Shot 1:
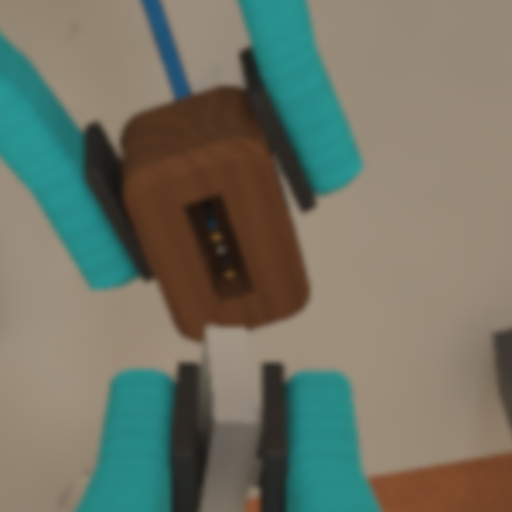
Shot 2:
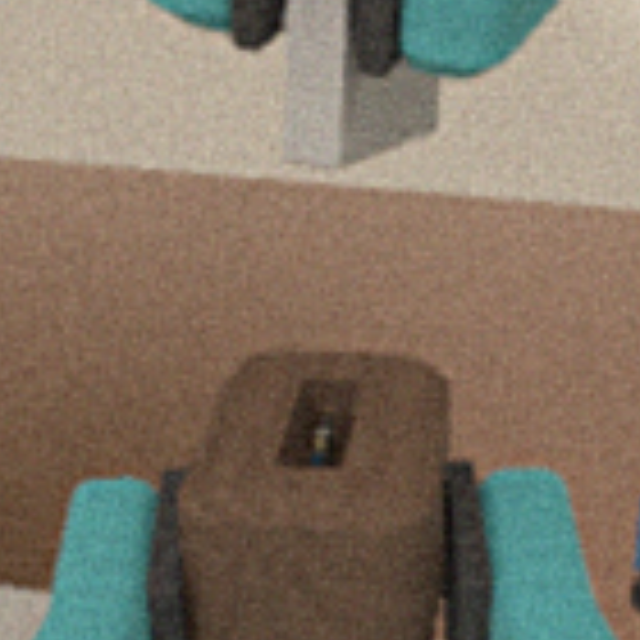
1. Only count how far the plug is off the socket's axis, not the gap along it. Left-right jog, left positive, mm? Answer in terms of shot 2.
3.4 mm
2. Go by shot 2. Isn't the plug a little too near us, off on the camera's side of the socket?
No
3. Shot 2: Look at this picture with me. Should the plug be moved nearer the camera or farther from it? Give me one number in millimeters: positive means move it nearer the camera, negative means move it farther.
+2.5 mm
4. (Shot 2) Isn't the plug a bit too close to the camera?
No
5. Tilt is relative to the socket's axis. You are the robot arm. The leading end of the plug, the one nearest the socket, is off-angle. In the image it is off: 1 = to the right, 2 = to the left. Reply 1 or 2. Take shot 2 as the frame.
2
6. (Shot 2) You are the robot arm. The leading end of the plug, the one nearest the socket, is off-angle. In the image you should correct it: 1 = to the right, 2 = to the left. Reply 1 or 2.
1
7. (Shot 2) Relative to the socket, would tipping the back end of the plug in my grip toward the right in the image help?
No
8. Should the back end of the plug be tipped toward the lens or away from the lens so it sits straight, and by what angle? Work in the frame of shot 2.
Toward the lens, 5°
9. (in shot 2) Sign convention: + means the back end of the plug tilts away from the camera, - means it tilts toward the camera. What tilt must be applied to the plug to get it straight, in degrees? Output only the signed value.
-5
